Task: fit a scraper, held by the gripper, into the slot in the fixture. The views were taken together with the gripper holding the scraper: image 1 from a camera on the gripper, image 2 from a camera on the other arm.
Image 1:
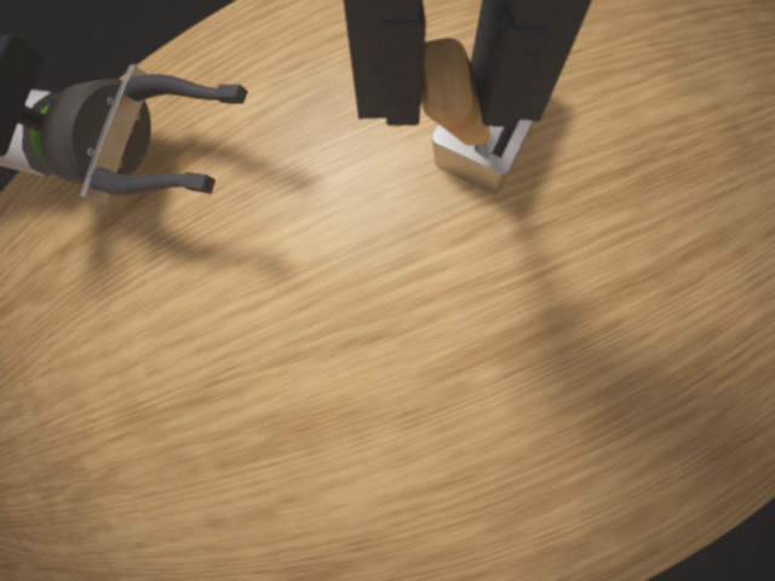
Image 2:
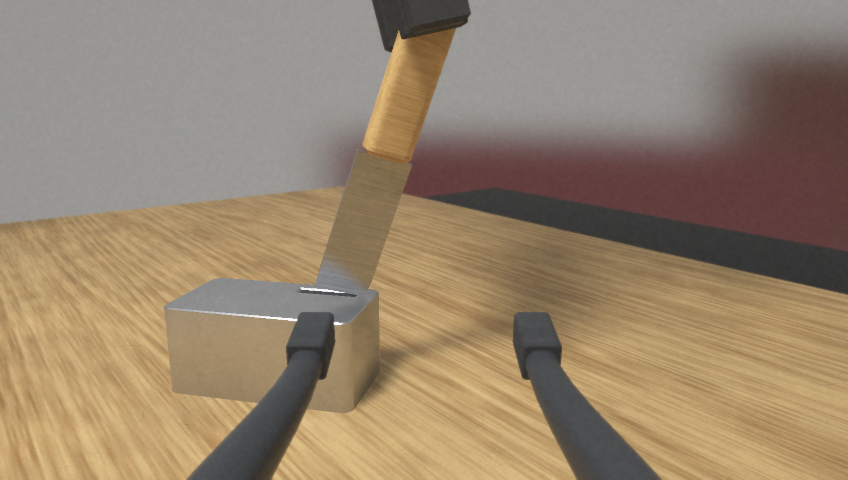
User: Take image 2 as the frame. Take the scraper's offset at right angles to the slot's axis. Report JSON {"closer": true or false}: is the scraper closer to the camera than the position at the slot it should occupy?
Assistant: {"closer": true}
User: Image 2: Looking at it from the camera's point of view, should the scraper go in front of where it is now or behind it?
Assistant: behind
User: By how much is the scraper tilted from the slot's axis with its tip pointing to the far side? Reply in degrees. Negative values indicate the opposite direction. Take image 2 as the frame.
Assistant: 8
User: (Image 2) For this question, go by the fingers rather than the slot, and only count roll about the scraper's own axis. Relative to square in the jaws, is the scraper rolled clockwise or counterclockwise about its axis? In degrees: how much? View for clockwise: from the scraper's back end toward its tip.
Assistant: counterclockwise, 5°
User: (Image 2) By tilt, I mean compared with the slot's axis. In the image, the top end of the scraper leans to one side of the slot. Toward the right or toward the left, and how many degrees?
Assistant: Toward the right, 18°
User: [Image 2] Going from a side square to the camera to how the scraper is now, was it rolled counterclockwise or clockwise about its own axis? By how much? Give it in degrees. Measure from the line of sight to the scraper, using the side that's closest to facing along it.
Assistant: counterclockwise, 17°
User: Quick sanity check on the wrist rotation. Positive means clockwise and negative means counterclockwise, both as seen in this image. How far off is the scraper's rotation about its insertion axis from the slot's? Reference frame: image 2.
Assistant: -31°
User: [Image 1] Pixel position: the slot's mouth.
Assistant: (506, 133)
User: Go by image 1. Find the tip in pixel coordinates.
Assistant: (485, 138)
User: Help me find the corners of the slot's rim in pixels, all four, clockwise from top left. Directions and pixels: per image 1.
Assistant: (512, 111), (521, 116), (501, 156), (491, 152)
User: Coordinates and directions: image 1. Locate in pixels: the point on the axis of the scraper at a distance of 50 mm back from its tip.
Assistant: (476, 124)
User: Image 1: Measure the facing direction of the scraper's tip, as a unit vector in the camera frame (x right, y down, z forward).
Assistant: [0.30, -0.25, 0.92]
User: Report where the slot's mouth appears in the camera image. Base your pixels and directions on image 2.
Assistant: (327, 292)
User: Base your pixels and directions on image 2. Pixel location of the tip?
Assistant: (340, 291)
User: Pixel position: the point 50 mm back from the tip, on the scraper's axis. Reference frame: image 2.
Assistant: (376, 182)
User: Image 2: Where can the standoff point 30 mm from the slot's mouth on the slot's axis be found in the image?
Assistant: (324, 225)
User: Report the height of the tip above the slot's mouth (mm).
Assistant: 3.6 mm
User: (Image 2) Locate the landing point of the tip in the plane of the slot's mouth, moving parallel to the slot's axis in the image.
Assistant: (340, 299)
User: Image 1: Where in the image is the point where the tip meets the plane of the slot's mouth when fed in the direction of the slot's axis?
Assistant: (485, 141)
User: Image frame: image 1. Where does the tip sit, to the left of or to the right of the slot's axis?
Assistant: left
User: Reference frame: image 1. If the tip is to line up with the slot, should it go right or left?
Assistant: right
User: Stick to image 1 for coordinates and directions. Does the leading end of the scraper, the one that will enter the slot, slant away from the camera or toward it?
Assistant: away
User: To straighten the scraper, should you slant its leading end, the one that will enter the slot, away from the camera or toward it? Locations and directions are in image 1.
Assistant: toward
